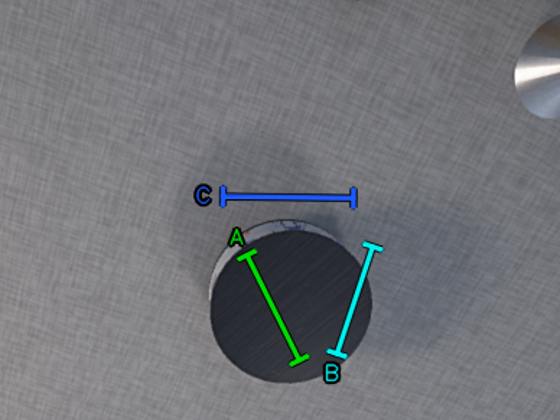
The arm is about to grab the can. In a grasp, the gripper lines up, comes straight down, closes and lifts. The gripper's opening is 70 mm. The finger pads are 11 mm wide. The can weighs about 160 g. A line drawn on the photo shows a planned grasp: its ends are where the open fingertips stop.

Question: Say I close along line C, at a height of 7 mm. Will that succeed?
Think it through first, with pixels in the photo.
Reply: Open fingertips: (223, 196) and (353, 198)
Way in: clear.
Between the pads: nothing. They close 8 mm to the side of it.
Answer: No
